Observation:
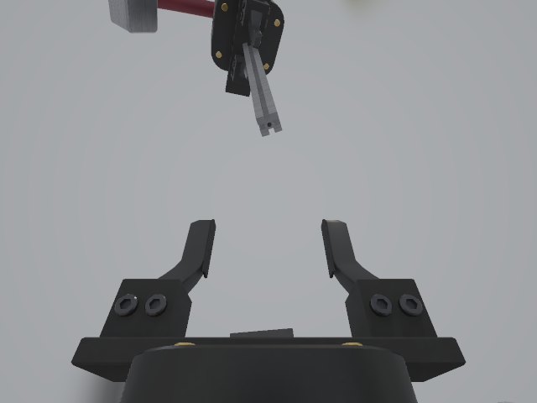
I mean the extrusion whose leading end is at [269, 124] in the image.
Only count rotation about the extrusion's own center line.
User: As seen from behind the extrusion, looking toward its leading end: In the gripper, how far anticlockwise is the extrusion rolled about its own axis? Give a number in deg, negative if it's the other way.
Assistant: -32
